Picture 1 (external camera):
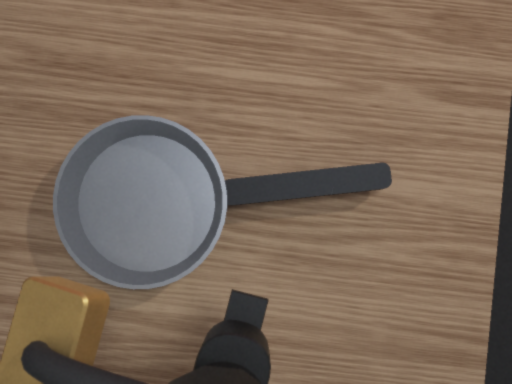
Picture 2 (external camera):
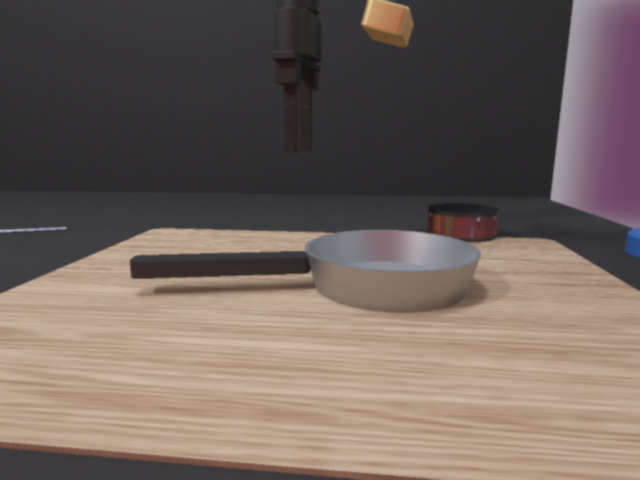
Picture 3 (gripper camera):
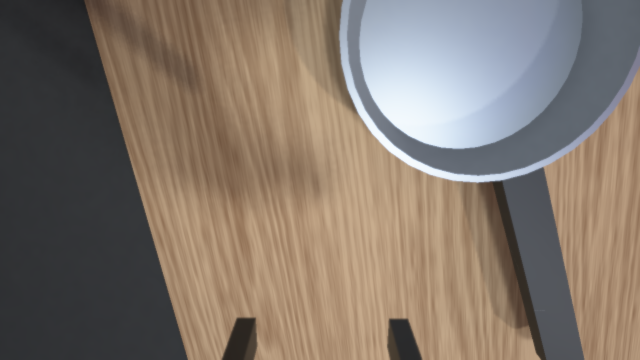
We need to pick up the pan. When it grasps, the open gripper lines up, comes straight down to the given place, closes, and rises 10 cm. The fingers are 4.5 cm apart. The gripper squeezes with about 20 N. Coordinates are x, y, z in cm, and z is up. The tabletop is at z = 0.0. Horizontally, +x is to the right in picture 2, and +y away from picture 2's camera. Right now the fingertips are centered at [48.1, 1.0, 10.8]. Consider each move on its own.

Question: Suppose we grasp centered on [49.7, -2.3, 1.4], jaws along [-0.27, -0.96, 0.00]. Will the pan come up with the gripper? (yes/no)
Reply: no

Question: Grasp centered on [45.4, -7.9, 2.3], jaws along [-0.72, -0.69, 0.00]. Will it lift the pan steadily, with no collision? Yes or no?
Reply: No

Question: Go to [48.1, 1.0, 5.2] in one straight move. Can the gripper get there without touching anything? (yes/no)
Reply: yes

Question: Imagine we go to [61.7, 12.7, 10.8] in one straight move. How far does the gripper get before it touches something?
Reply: All the way

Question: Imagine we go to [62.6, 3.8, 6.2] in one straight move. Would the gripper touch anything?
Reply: No.
